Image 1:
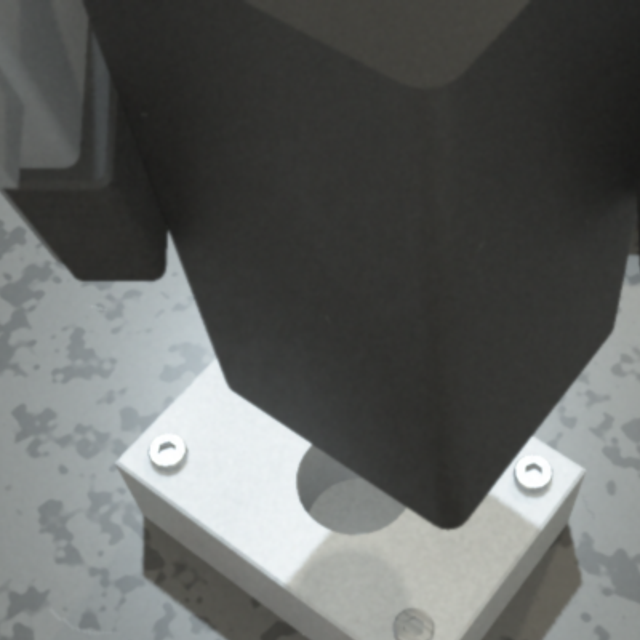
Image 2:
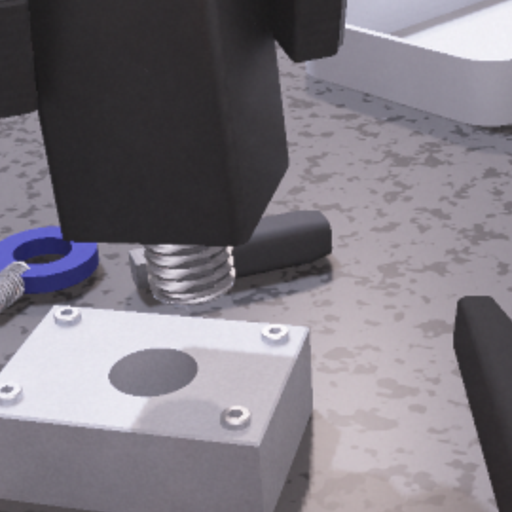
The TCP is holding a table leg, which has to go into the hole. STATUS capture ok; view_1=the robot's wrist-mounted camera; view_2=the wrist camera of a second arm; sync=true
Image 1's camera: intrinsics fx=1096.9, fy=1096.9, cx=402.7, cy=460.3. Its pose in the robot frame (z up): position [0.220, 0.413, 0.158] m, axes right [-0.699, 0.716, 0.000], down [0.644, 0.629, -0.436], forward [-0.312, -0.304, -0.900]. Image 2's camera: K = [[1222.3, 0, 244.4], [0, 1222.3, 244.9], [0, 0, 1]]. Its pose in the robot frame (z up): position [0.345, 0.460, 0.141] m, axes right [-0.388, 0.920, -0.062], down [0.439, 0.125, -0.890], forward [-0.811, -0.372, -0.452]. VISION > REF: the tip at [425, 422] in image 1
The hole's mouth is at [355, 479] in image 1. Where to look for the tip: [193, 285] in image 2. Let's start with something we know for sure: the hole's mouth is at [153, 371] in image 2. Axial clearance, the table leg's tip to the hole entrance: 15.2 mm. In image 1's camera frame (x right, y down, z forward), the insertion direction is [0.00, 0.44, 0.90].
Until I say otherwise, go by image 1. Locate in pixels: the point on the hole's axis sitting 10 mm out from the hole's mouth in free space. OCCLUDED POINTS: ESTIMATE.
[352, 447]
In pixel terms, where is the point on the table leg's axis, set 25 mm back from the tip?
[417, 313]
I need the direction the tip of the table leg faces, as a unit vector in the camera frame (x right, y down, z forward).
[0.05, 0.43, 0.90]
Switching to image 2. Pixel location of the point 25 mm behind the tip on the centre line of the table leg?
[174, 160]
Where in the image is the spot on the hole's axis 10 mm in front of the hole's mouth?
[147, 324]
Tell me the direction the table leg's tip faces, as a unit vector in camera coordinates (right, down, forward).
[0.11, 0.88, 0.47]
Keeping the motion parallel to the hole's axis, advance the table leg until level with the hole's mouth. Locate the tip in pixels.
[199, 356]
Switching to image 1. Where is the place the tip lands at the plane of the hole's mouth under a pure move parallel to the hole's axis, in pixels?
[423, 472]
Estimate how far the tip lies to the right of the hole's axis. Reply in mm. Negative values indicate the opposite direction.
9.6
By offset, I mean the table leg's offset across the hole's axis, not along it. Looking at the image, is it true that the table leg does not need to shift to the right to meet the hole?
Yes
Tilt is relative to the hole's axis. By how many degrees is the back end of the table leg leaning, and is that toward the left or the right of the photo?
3°, toward the left.
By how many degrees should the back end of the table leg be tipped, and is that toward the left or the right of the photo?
3°, toward the right.
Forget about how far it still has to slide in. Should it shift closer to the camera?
Yes
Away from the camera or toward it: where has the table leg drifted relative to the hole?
Away from it
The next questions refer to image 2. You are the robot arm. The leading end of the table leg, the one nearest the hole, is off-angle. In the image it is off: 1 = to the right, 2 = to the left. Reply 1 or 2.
1
